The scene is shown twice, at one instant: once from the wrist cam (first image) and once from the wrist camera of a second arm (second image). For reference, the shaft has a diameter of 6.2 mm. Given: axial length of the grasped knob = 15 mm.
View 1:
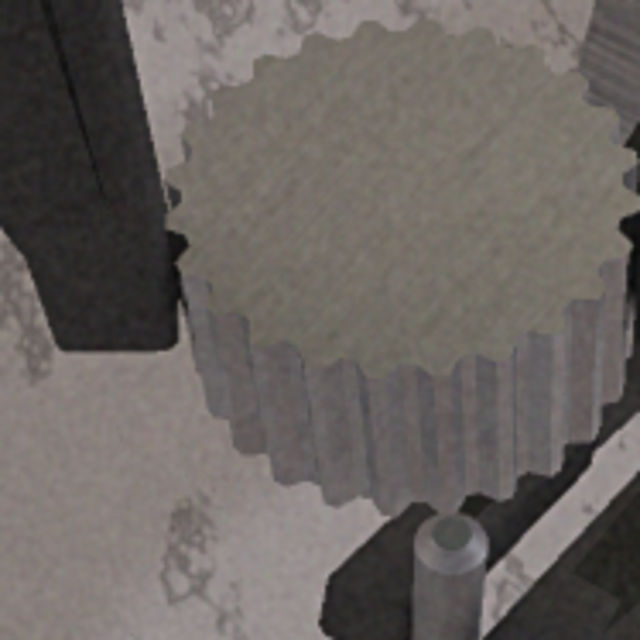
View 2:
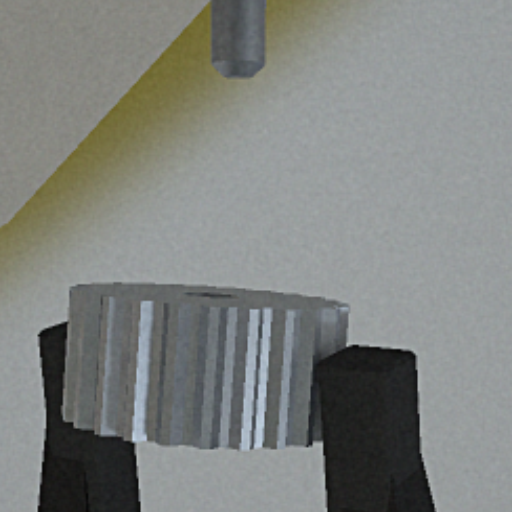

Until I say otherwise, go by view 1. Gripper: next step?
Tilt the grasped knob's back end 4° right, pivoting on its leading end. Shift the grasped knob 4 mm right. Then slide it straight on.

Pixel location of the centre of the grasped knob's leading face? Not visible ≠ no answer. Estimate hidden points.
(413, 337)

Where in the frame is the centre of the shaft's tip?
(451, 533)

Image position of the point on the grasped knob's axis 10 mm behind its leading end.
(406, 238)

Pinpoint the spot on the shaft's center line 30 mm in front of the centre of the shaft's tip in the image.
(466, 289)

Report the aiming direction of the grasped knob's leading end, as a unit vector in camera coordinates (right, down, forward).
[0.00, 0.46, 0.89]

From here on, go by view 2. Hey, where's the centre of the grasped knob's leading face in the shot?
(210, 295)

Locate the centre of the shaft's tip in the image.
(238, 76)

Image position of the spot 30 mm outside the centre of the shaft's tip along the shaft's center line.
(237, 344)

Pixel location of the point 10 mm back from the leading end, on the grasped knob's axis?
(204, 382)

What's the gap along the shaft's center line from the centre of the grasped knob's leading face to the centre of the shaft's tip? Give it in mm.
25 mm

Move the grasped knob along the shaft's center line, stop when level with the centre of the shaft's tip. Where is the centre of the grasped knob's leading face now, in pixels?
(210, 78)

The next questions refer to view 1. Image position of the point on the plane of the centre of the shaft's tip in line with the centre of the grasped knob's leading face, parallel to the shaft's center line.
(408, 531)

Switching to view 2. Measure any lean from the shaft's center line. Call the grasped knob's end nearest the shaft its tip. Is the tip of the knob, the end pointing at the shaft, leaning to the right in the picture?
Yes

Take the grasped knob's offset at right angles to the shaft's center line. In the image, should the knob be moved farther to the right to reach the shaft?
Yes

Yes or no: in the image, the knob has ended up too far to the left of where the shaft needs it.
Yes
